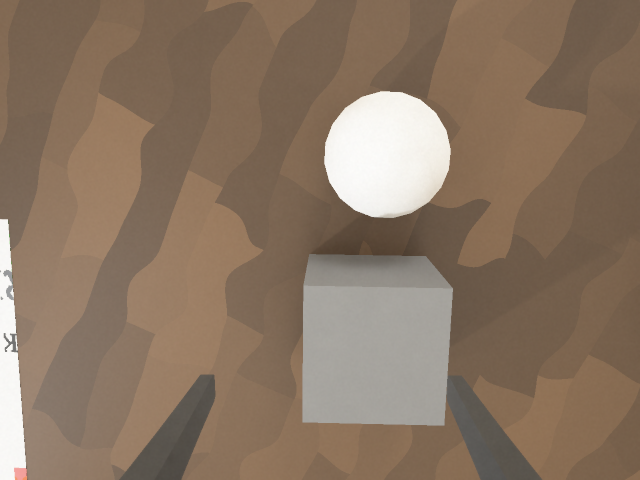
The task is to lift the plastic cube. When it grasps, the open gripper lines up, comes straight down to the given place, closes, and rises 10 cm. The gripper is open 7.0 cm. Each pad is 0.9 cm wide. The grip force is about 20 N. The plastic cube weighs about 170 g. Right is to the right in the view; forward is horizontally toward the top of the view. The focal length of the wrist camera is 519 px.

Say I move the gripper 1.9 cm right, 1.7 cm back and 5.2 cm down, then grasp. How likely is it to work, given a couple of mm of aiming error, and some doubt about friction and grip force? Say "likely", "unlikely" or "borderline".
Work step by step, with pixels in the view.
Open fingertips: [290, 365] and [463, 366]
Their height above the table: 5.4 cm
Way in: clear.
The fingers overlap it by 0.4 cm from their tips.
Width at the pads: 5.7 cm
Once gripped, the pads press on it head-on.
Weight: about 170 g
Center of mass: [370, 331], 0.6 cm horizontally from the middle of where it's gripped
The pads can hold that.
Answer: likely

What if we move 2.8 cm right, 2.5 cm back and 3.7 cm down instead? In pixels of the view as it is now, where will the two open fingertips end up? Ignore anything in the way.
[311, 403] and [497, 404]

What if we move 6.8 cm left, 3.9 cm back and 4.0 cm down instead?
[68, 428] and [245, 429]

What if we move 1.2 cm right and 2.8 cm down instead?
[265, 349] and [462, 350]

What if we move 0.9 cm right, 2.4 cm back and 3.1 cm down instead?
[258, 408] and [448, 409]
